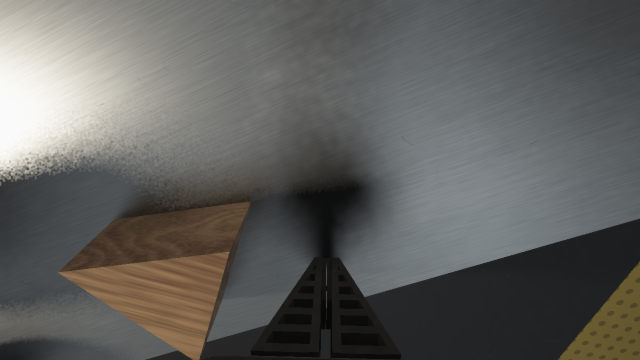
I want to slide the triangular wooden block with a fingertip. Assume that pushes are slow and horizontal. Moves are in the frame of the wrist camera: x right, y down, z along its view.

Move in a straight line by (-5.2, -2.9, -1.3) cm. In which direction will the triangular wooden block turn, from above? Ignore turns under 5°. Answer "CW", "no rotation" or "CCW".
CCW

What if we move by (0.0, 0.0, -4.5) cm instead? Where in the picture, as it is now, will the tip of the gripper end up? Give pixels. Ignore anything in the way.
(329, 307)
